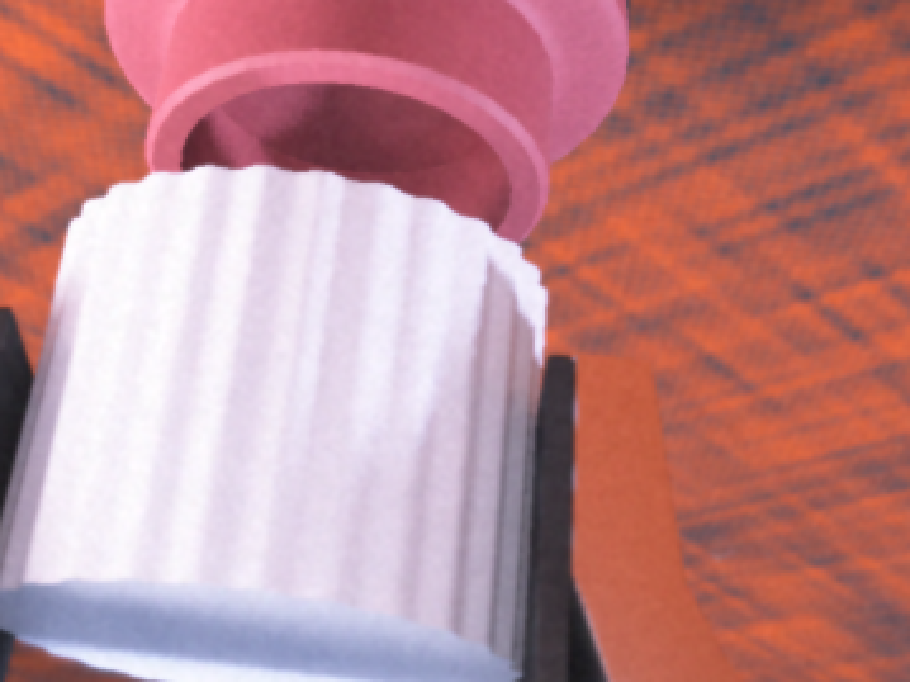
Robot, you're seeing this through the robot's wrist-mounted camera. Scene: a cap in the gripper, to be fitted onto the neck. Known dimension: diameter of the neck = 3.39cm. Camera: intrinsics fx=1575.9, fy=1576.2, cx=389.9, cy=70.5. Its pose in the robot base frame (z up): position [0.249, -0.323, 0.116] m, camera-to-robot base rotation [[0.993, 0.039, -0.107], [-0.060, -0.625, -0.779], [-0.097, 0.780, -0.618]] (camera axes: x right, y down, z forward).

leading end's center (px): (306, 279)
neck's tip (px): (345, 185)
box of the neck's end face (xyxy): [152, 62, 539, 286]
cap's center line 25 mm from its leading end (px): (259, 599)
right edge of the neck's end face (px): (536, 212)
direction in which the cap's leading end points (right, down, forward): [0.11, -0.85, 0.52]
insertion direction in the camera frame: [0.10, -0.78, 0.62]
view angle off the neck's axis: 56°
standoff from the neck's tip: 0.9 cm
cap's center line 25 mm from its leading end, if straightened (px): (260, 586)
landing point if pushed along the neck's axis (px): (321, 183)
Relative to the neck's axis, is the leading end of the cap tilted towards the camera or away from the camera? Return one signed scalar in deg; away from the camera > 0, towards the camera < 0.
-7
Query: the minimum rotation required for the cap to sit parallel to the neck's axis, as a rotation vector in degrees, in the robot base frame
[-7, 1, 0]
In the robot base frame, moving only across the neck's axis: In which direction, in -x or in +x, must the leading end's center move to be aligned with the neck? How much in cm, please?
+x, 0.2 cm
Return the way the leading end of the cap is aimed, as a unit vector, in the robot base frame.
[0.02, 0.12, -0.99]
